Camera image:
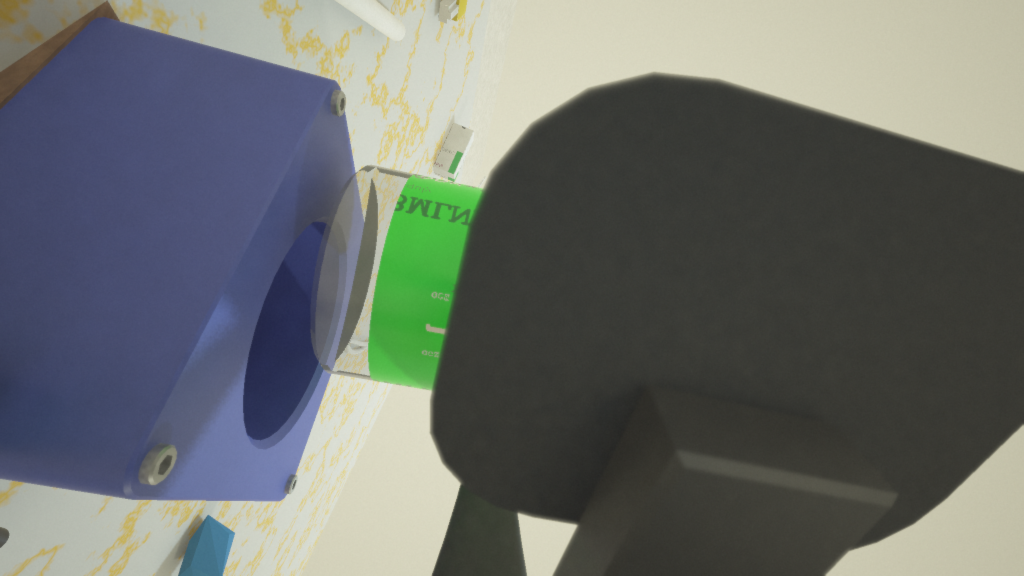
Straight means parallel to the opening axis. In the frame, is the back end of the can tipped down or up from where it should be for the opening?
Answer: up
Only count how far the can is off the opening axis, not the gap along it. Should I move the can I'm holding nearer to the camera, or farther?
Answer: I should move it farther.
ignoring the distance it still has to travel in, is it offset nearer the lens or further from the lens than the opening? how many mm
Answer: nearer the lens, 3.1 mm
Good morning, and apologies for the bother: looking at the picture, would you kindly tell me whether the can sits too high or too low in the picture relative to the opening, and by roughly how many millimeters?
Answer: Too high, by 20.1 mm
